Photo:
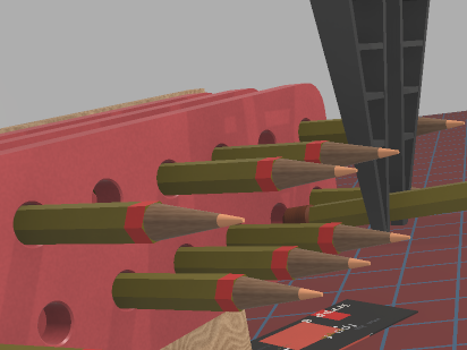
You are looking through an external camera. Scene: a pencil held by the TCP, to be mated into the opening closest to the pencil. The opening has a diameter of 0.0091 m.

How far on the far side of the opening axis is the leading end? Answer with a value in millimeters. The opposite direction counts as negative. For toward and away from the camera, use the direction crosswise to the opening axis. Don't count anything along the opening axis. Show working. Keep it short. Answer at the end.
Leading end at (288, 222), opening at (280, 219)
Gap along the axis ≈ 2.8 mm
Pushed straight in, it lands at (280, 222)
Its miss has a component of 0.7 px away from the camera
Scale that way ≈ 1.89 px/mm
Offset = 0.7 / 1.89 = 0.4 mm
Final answer: 0.4
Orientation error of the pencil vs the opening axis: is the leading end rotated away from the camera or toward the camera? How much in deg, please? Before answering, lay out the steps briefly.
If it were straight, the pencil would be seen about 56° from end-on
It's seen about 59° from end-on
Its rear end leans 59 - 56 = 3° away from the camera, so its leading end points toward the camera
Final answer: toward, 3 degrees
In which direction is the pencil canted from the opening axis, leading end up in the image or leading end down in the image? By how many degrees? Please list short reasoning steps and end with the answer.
Leading end at (288, 222)
50 mm back along its center line: (442, 199)
If it were straight, that would be at (441, 219)
The difference has a component of 20.3 px up in the image
At about 3.62 px/mm, that's 20.3 / 3.62 = 5.6 mm
Its rear end leans asin(5.6 / 50) = 6° that way, so its leading end points down in the image
Final answer: down, 6 degrees
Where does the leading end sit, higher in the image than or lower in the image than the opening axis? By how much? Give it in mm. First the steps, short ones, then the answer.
Leading end at (288, 222), opening at (280, 219)
Gap along the axis ≈ 2.8 mm
Pushed straight in, it lands at (280, 222)
Its miss has a component of 3.5 px down in the image
Scale that way ≈ 3.33 px/mm
Offset = 3.5 / 3.33 = 1.1 mm
Final answer: lower, 1.1 mm
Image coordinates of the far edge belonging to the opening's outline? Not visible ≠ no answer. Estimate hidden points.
(288, 219)
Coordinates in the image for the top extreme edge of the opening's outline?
(279, 204)
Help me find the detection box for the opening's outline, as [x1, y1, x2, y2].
[271, 204, 288, 234]
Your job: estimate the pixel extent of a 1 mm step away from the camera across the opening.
1.9
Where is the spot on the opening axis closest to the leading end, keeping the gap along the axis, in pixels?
(287, 219)
